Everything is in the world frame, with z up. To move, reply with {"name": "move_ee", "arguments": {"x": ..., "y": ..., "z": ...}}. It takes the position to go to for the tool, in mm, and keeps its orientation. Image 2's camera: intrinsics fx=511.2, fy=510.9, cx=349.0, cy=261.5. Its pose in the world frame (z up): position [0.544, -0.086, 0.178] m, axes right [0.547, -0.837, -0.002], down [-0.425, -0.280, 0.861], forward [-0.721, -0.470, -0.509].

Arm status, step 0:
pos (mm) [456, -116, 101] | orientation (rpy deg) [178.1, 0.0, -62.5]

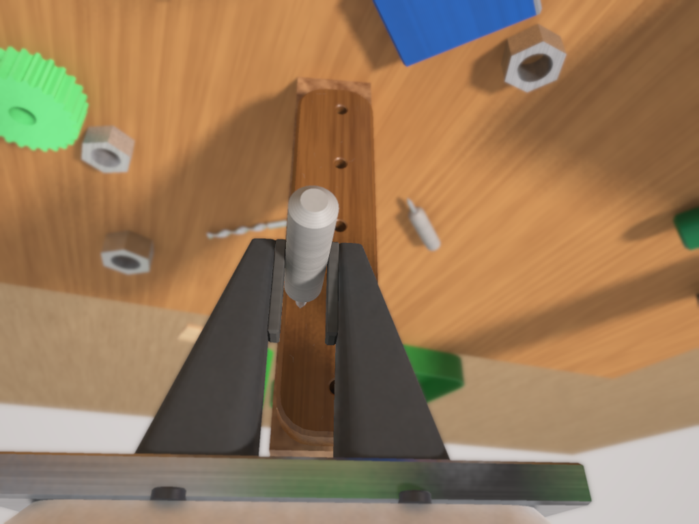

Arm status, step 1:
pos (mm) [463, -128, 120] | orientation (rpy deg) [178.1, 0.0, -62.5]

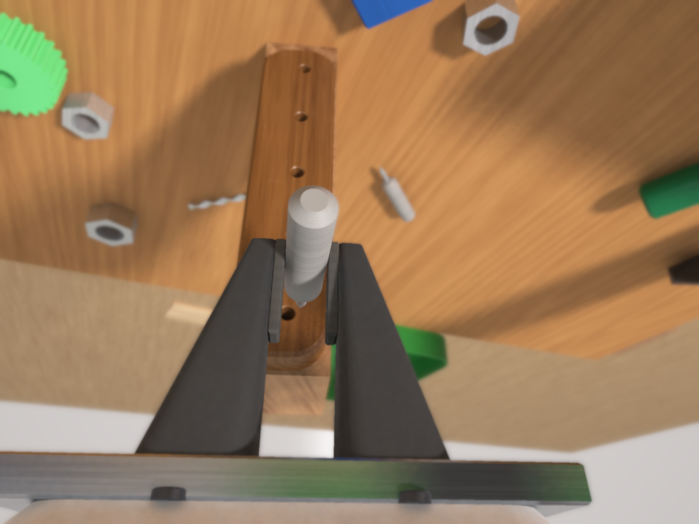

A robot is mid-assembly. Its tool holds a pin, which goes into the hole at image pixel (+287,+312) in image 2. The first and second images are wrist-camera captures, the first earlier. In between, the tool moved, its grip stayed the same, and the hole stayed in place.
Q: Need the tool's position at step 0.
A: [456, -116, 101]
